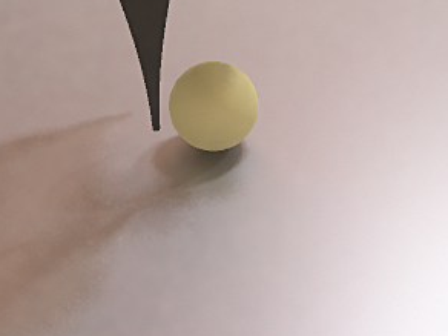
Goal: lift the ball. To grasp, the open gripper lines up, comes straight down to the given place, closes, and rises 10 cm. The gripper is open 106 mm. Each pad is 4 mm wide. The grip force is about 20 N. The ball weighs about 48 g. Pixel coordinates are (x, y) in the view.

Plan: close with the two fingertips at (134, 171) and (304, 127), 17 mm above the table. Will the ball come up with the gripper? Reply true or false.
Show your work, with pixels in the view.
Way in: clear.
Between the pads: nothing. They close 5 mm to the side of it.
Answer: false
